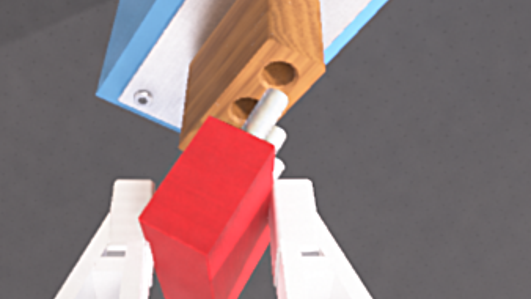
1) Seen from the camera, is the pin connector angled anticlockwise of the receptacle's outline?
Yes

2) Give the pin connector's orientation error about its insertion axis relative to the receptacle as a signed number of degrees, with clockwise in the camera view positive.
-31°

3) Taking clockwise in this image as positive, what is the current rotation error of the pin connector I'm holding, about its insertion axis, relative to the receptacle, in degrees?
-31°

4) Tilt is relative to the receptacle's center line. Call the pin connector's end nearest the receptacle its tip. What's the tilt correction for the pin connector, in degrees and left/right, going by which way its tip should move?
27° left

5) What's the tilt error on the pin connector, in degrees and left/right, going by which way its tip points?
27° right

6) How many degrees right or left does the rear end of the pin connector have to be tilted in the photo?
27° right.

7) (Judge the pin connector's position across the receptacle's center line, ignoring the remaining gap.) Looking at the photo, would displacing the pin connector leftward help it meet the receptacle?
Yes

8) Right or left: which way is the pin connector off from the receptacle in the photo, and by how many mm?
Right, 6.0 mm

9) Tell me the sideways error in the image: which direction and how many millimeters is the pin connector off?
Right, 6.0 mm

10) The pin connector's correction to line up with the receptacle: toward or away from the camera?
Away

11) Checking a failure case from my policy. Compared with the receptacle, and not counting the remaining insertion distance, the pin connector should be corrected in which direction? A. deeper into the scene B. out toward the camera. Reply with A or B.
A

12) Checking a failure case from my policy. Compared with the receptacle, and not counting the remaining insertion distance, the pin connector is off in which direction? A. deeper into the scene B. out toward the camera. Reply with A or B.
B

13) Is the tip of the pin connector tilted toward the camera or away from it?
toward

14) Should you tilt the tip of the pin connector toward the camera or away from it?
away
